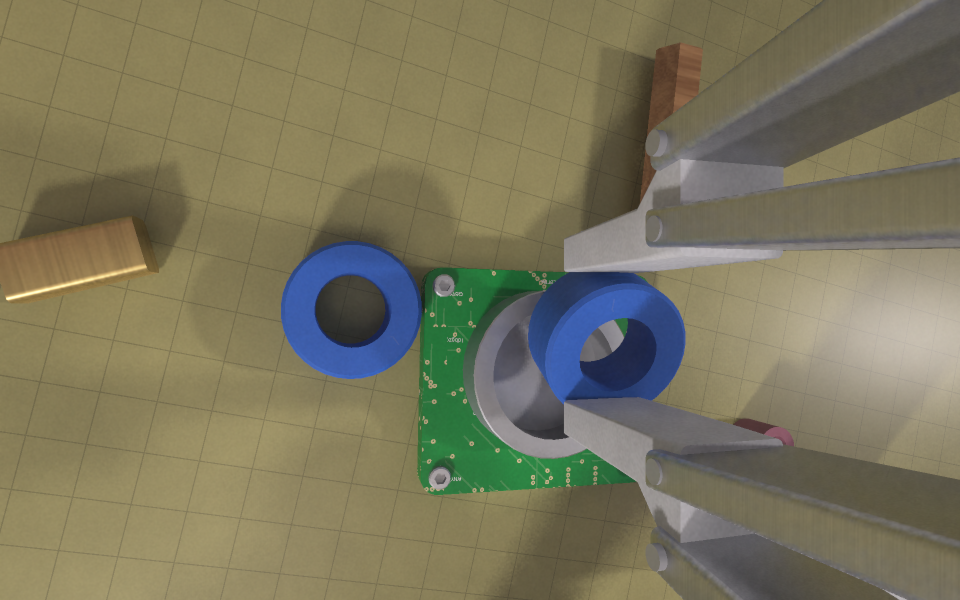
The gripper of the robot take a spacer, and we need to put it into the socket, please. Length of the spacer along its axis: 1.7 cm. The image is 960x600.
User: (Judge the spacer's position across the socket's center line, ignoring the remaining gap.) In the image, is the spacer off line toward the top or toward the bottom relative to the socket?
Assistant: Toward the top

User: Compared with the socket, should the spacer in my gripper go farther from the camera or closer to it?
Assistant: It should go closer to the camera.

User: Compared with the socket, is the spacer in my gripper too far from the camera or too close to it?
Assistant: It's too far from the camera.

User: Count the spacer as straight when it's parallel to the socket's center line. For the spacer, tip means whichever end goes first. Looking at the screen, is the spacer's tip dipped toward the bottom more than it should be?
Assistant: No

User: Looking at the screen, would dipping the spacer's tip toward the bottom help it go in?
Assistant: Yes
